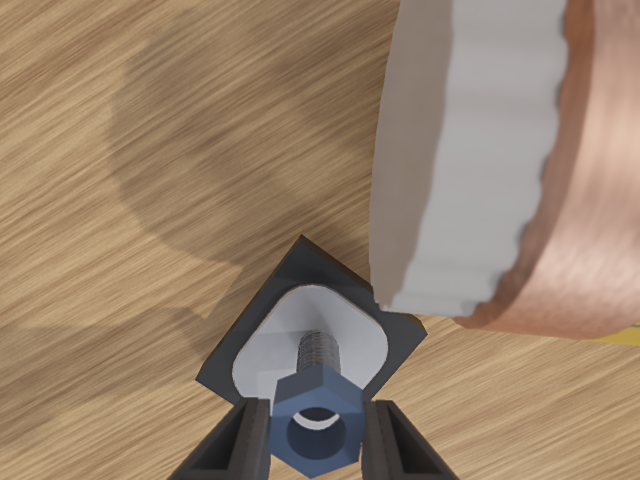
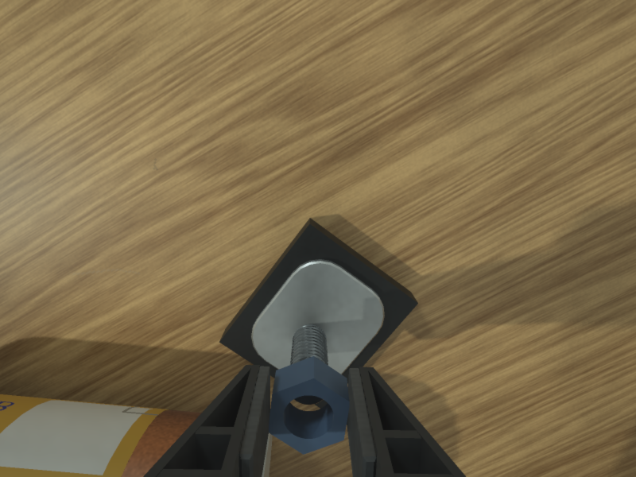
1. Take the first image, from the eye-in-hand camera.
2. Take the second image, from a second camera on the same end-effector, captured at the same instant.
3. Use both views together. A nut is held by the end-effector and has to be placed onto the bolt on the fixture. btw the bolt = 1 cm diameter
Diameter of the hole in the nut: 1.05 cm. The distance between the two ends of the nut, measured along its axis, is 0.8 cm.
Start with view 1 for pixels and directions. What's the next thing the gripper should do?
It's lined up and straight, so guide it straight on.
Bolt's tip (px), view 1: [317, 400]
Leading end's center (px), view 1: [316, 405]
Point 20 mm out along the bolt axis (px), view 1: [316, 476]
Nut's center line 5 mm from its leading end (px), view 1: [316, 421]
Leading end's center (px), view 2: [309, 391]
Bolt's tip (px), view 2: [308, 387]
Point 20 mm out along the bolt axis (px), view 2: [307, 456]
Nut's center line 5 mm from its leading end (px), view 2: [308, 406]
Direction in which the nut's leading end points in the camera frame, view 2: [0.00, -0.23, 0.97]
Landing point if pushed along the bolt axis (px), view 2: [309, 387]
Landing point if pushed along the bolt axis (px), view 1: [317, 401]
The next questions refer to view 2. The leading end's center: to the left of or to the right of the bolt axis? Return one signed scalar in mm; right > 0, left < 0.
0.1
